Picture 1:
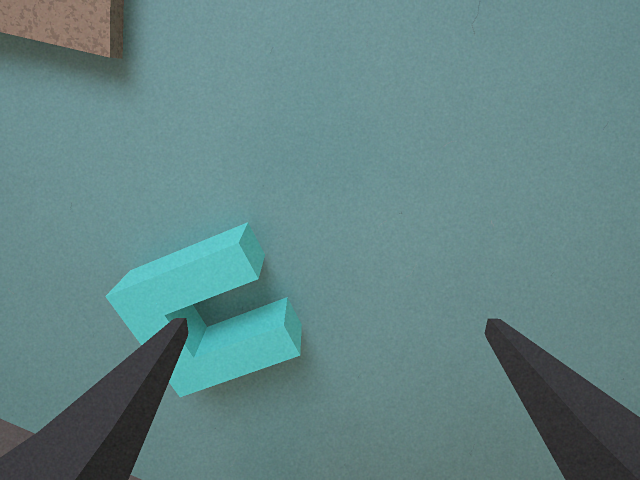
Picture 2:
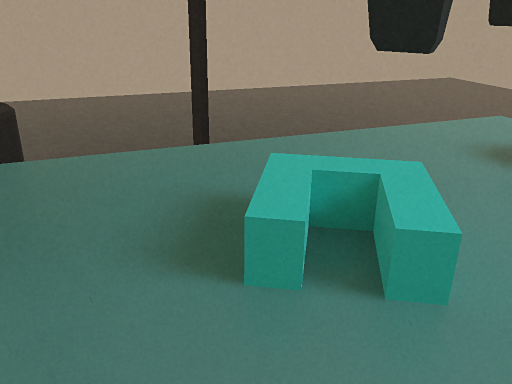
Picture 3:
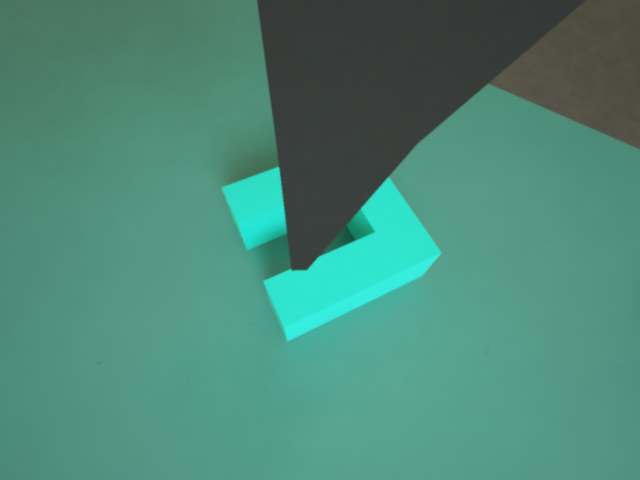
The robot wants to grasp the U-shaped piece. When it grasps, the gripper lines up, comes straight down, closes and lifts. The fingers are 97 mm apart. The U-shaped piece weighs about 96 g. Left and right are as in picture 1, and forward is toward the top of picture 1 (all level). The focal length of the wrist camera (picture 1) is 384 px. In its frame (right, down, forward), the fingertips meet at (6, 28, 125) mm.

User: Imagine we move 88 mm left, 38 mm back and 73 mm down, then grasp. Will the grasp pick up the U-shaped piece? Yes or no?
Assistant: Yes
